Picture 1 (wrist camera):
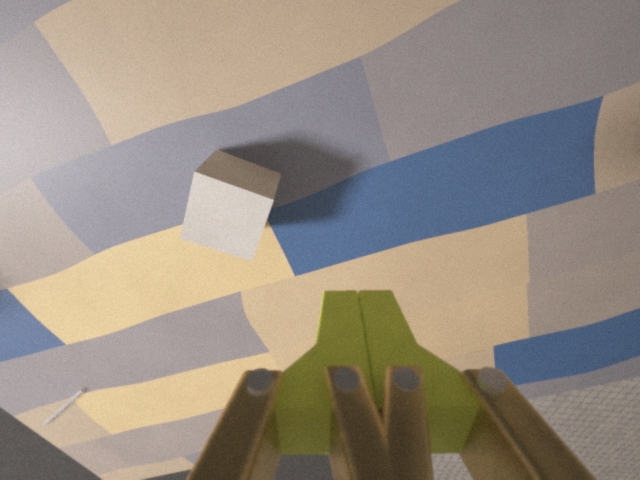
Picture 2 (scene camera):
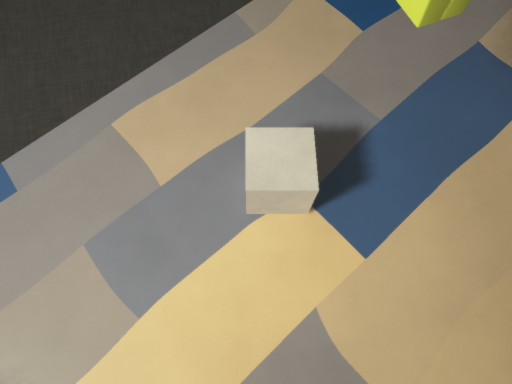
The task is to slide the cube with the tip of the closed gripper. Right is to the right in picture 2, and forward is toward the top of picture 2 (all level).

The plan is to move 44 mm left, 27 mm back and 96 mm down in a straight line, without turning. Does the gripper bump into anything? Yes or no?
Yes
